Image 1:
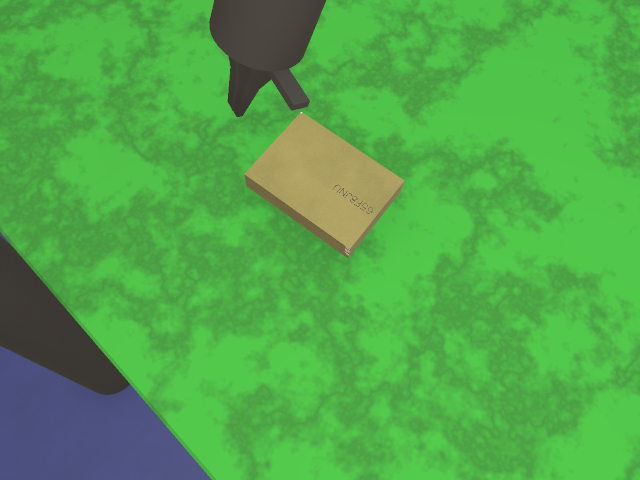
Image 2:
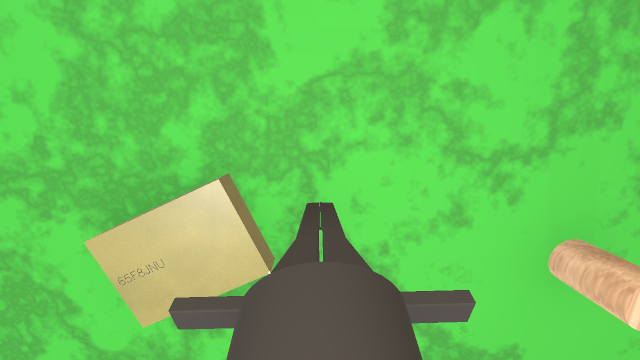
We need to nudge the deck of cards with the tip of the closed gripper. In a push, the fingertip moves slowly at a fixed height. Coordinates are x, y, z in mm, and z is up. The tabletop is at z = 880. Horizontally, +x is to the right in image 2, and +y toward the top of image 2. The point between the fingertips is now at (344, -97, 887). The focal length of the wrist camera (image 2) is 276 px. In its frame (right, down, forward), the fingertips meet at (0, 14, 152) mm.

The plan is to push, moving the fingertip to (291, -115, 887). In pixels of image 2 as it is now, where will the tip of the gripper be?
(225, 236)

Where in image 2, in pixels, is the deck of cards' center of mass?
(185, 251)

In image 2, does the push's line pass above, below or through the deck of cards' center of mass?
Through it

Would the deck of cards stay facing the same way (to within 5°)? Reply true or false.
true

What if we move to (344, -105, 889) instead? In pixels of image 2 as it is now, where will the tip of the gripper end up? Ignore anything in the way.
(319, 220)

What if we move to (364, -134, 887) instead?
(353, 265)
